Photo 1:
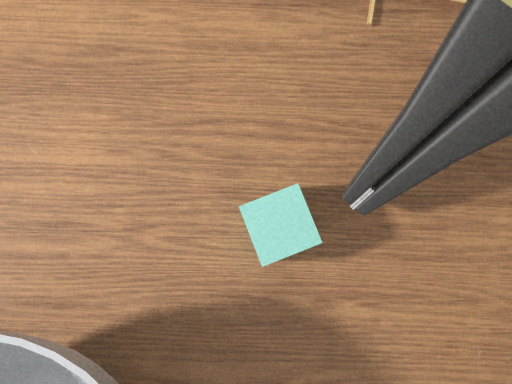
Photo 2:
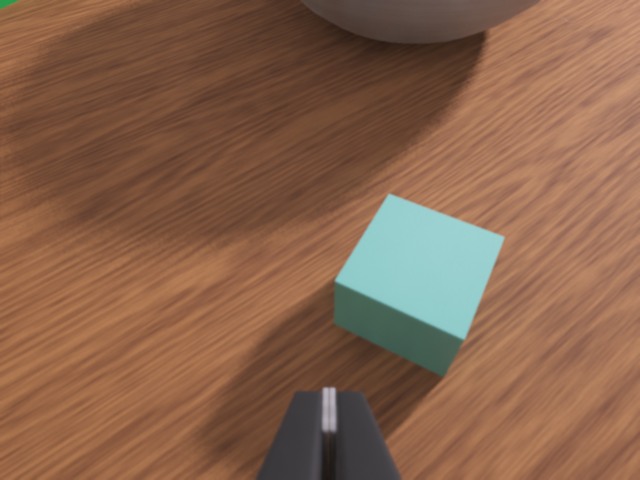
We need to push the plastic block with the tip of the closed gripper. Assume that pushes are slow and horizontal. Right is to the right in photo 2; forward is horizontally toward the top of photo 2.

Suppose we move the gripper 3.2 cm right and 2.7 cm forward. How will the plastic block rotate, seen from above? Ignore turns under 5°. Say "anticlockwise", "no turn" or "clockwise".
anticlockwise

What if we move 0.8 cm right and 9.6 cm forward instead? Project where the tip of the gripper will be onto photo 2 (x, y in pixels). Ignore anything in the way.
(347, 149)

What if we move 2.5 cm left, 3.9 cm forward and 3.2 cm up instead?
(219, 211)
